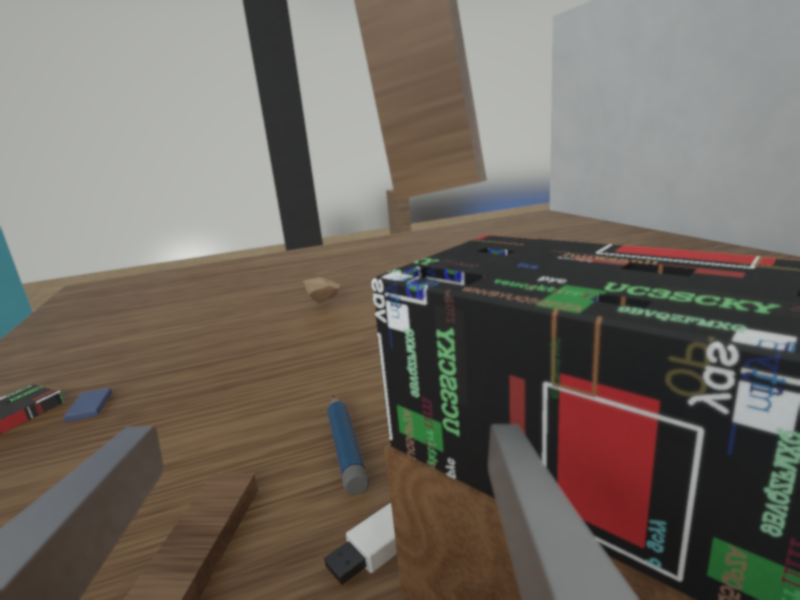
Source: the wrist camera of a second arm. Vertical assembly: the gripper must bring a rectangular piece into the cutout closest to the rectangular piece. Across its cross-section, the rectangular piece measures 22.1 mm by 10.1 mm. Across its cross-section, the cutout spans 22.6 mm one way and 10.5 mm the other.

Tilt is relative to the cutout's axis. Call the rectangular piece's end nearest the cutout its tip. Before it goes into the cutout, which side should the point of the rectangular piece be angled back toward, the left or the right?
It should be angled back toward the left.
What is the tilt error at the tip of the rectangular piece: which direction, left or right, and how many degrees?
Right, 7°
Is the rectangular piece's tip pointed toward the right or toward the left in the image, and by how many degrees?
Toward the right, 7°
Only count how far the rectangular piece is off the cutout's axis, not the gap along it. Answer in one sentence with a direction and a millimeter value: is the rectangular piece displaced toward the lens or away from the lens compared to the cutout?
It is displaced 2.2 mm toward the lens.
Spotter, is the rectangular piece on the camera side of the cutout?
Yes
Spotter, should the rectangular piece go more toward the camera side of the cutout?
No
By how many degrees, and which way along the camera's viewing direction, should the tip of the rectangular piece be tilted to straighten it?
6° away from the camera
